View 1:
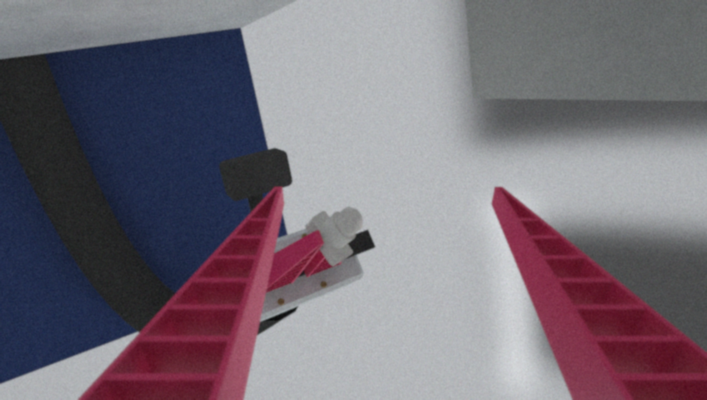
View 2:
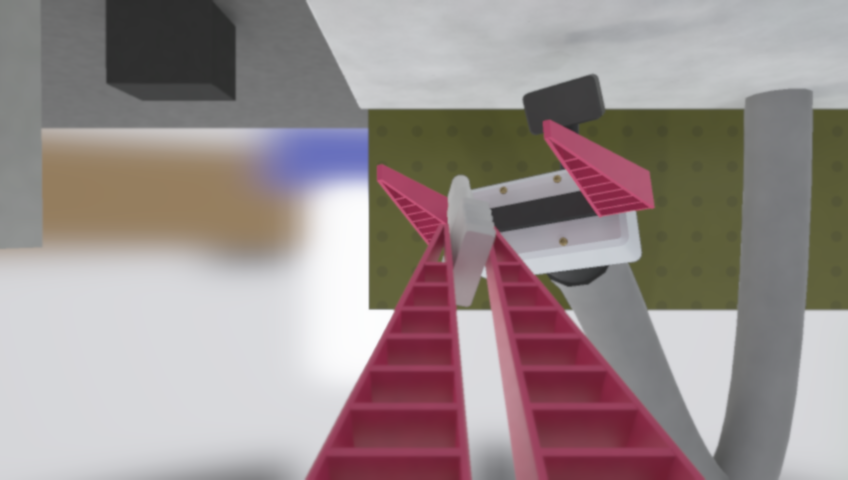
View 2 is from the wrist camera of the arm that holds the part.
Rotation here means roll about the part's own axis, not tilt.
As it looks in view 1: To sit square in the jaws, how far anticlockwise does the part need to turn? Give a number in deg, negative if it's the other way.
-13
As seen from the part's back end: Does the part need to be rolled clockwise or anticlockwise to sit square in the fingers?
Anticlockwise
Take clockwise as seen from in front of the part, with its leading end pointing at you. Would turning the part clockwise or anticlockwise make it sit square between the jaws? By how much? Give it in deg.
13° clockwise
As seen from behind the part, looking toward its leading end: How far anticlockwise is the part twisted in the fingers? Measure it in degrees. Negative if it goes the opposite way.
-13
